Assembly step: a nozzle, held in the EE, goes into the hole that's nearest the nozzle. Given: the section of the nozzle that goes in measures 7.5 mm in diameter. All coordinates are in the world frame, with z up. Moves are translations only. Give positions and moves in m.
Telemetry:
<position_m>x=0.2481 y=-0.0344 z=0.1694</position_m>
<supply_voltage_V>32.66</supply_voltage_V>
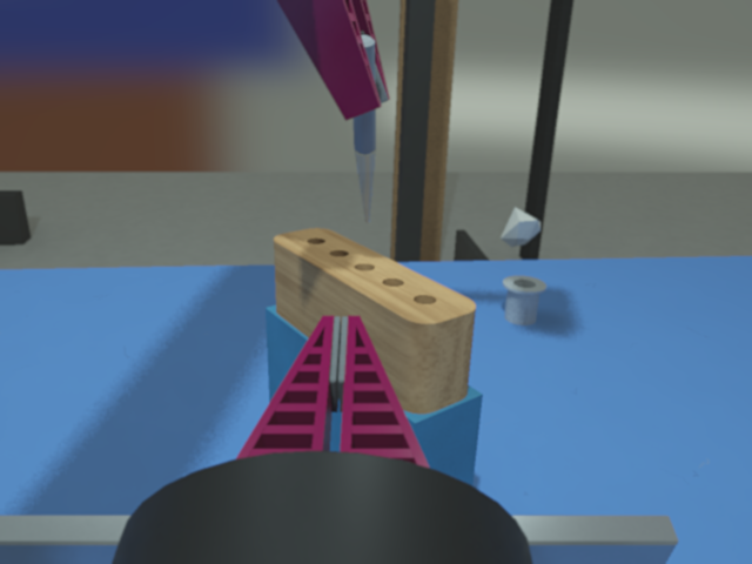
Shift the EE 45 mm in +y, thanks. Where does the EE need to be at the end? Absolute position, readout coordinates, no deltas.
x=0.2481 y=0.0106 z=0.1694
